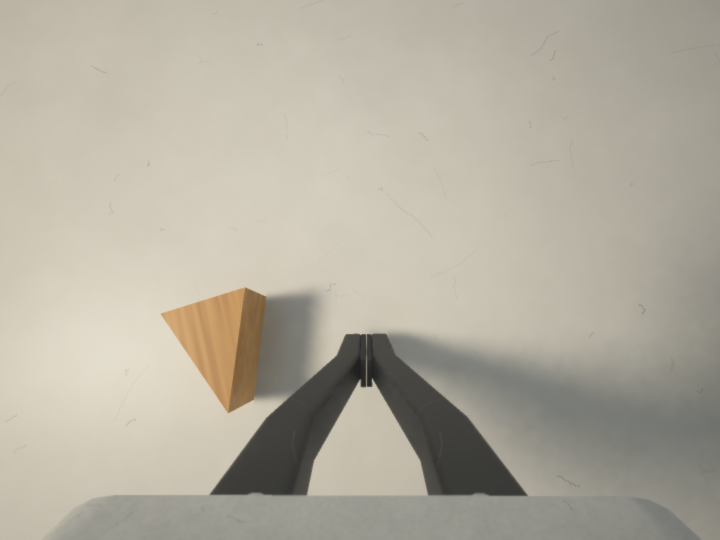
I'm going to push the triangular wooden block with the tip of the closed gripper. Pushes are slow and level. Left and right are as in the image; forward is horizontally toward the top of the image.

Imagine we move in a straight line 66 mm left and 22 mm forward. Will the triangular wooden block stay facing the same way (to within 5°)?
No
